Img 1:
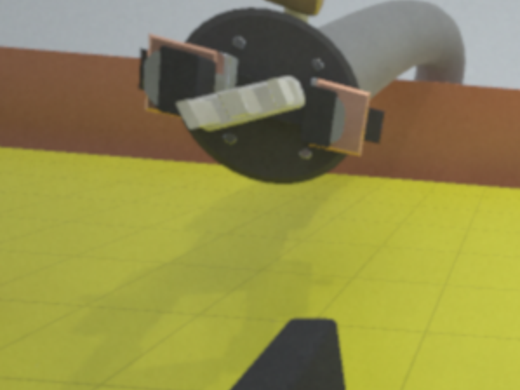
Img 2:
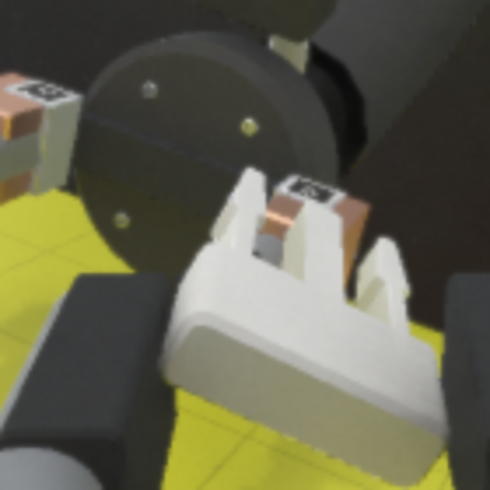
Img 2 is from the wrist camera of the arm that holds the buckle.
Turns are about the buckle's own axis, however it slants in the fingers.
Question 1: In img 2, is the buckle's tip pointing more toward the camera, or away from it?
Away
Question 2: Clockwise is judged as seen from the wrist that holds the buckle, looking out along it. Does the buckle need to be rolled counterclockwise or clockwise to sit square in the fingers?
Counterclockwise
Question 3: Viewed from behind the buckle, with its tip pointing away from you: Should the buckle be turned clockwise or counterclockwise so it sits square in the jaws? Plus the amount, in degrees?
29° counterclockwise
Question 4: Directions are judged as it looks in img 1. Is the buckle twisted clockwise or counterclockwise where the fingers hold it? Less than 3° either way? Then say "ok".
Counterclockwise
